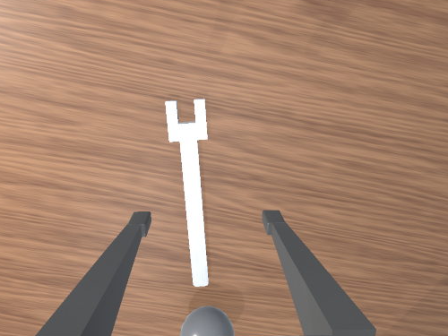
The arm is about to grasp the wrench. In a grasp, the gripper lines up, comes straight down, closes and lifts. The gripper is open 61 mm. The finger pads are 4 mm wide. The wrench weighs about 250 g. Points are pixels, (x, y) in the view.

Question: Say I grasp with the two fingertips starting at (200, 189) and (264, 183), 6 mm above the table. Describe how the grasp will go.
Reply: A finger hits the wrench on the way in.
